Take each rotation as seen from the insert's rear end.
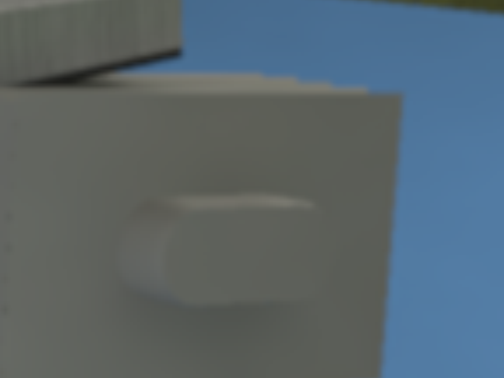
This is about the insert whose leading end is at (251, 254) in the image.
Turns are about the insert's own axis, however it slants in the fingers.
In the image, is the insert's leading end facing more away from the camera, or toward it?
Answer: Toward
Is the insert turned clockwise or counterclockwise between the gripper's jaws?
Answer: Counterclockwise
